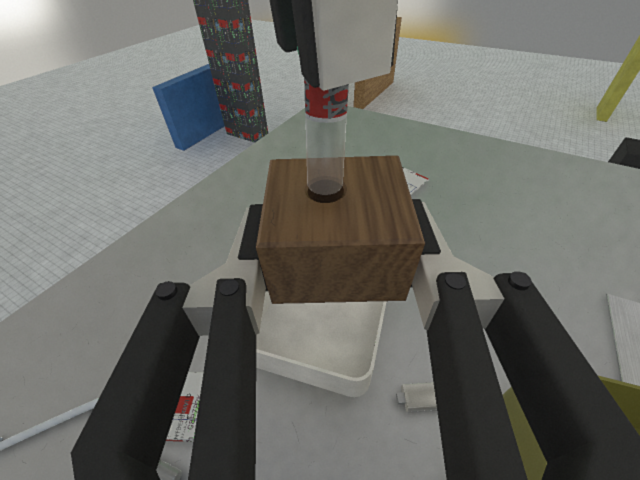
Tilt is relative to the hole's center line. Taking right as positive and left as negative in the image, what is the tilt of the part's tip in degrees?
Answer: -2°

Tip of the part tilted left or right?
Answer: Left

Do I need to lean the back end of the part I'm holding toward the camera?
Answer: Yes.

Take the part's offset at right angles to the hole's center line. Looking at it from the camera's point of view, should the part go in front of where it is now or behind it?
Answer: behind

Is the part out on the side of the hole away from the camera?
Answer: No
